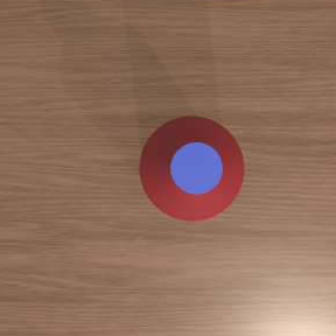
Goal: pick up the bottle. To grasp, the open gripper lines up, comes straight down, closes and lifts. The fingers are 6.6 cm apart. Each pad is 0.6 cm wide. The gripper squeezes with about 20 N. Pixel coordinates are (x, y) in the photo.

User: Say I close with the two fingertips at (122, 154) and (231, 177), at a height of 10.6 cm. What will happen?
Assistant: It's held firmly, and lifts cleanly.
